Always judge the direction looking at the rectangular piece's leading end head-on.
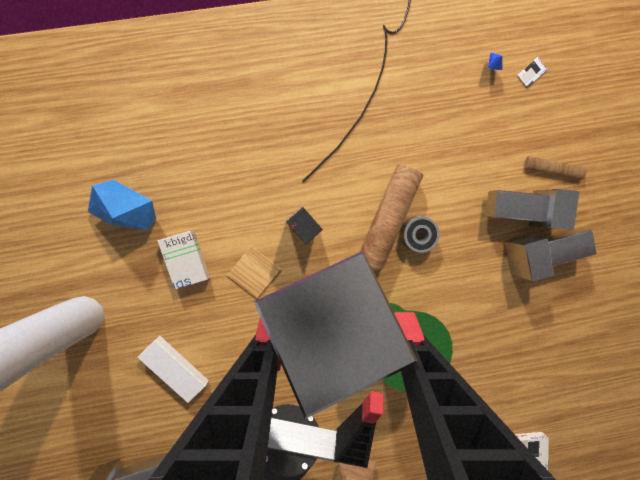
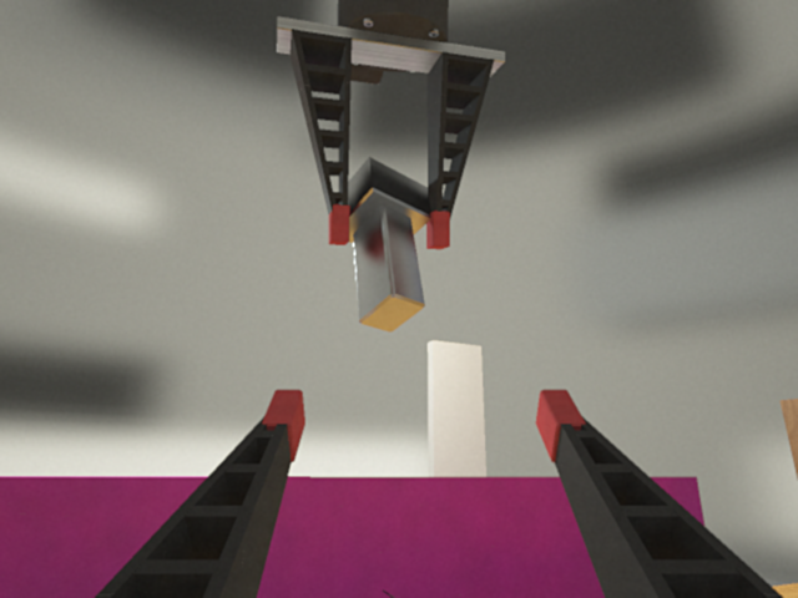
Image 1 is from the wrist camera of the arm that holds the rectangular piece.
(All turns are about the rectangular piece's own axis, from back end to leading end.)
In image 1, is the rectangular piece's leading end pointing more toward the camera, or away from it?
Away
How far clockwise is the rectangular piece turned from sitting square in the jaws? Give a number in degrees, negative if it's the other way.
25
